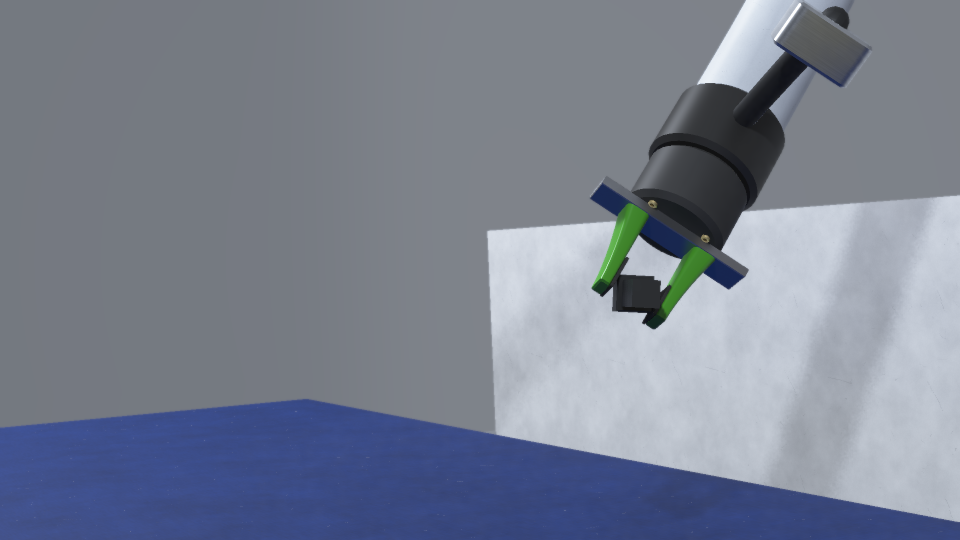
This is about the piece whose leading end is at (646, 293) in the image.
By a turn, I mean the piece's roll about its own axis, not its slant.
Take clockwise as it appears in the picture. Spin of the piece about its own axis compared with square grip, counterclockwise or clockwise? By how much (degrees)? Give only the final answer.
counterclockwise, 30°
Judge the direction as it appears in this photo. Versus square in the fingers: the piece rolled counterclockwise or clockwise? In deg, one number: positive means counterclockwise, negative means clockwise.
30
